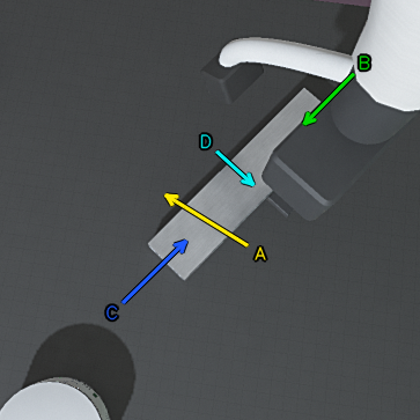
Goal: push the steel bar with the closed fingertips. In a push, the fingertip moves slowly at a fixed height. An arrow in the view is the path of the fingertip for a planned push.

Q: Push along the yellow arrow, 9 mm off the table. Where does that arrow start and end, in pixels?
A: From (246, 245) to (166, 195)

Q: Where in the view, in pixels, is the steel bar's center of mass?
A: (245, 182)

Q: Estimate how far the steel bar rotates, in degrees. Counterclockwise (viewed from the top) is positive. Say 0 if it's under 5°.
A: -36
